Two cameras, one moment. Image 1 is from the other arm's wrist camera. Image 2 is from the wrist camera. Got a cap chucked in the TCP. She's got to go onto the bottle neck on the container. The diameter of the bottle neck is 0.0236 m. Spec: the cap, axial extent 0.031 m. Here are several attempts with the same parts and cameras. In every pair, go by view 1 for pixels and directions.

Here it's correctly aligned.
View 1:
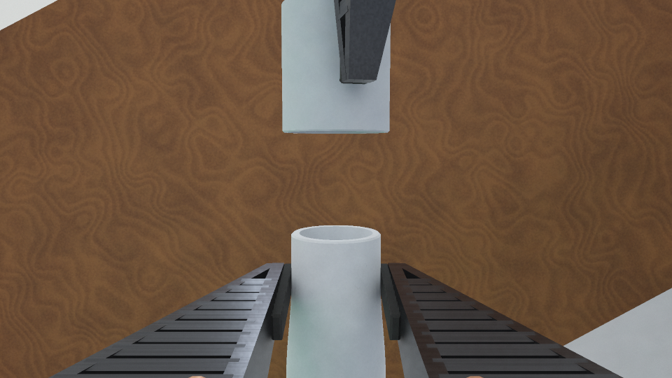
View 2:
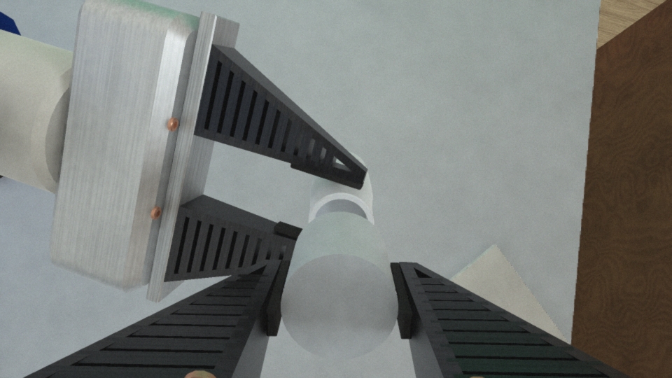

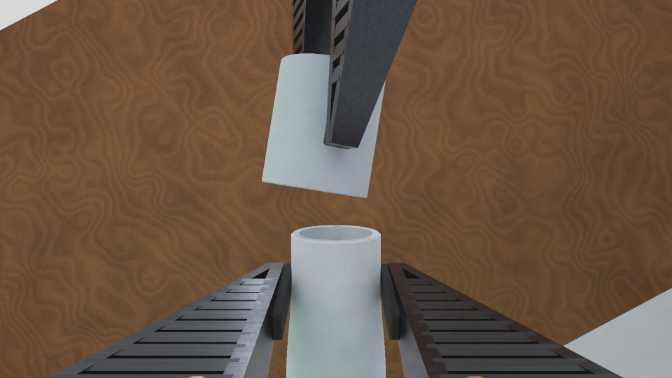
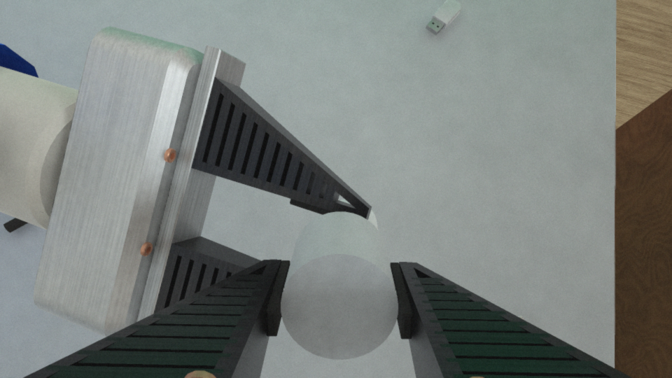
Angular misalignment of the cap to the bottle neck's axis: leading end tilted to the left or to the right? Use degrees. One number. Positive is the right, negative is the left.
-9
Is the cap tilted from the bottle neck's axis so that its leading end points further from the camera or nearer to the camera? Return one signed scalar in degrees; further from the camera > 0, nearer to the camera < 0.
-5
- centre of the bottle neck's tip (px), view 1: [336, 232]

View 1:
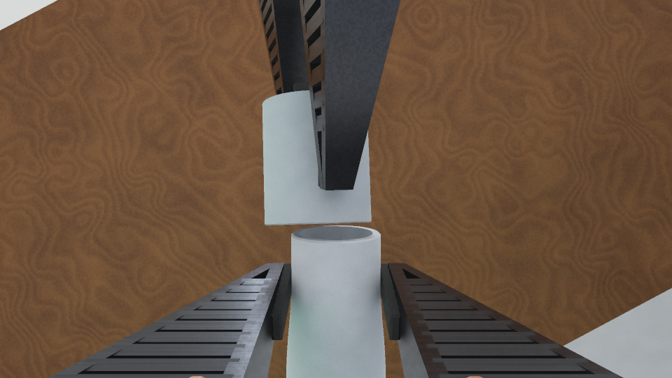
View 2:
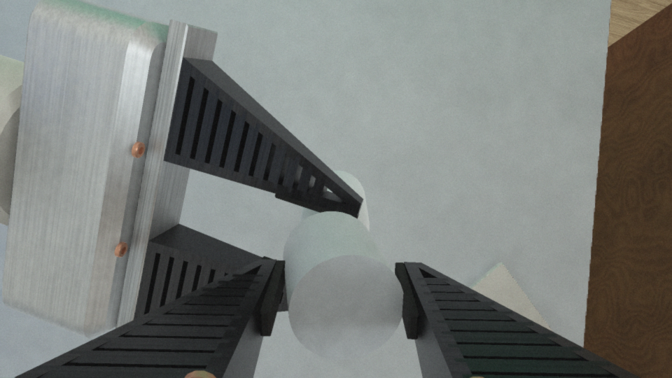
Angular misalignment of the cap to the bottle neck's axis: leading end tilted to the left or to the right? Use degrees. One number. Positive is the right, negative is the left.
2
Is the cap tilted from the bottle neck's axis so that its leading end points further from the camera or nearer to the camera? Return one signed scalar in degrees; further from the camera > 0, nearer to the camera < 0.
-9
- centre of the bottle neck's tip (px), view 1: [336, 232]

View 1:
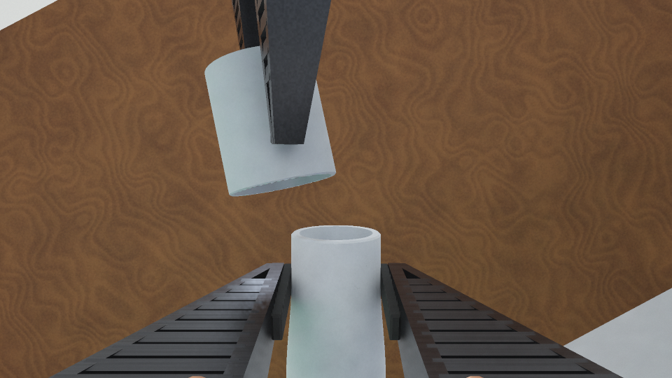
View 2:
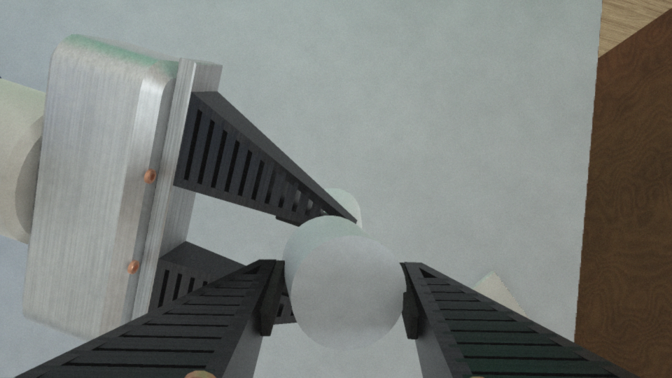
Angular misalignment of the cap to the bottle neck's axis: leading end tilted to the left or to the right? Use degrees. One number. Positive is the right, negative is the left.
12
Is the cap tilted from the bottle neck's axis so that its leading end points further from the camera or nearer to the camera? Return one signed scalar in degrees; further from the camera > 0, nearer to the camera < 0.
-9
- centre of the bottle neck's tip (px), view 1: [336, 232]

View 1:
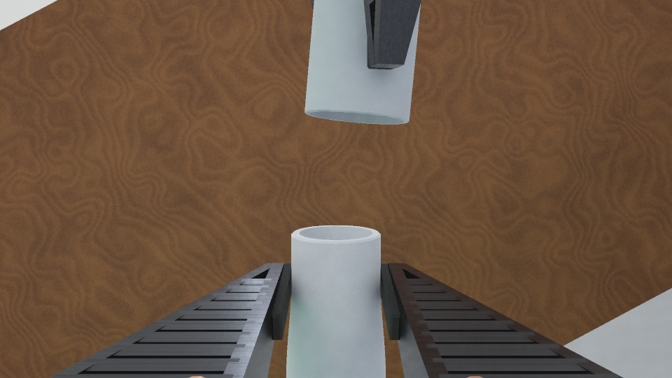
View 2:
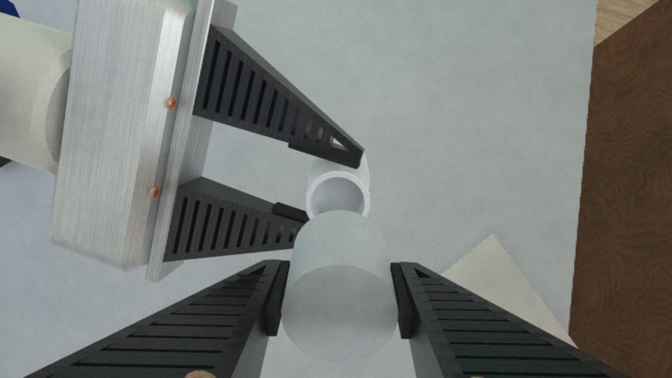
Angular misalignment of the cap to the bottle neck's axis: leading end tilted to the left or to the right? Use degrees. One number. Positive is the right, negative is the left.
-5
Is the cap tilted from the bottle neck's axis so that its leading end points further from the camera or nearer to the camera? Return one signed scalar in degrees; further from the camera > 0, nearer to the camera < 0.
-2
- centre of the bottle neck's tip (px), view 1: [336, 232]

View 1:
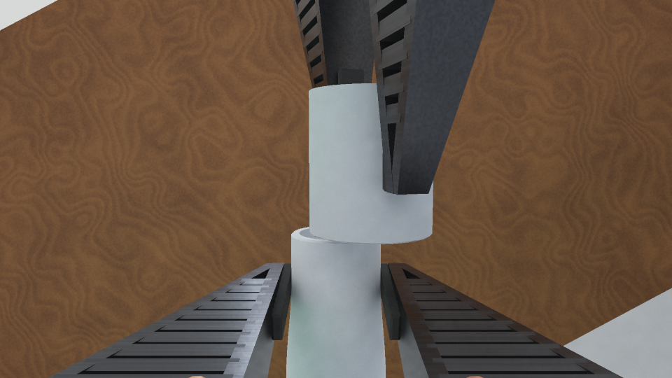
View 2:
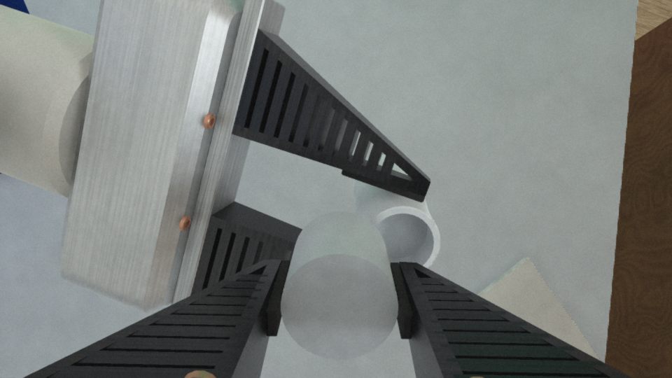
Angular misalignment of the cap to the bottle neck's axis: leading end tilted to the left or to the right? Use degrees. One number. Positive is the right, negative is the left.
0
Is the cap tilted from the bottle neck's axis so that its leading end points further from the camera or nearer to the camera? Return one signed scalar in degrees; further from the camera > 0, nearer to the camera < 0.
0
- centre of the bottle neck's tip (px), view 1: [336, 232]
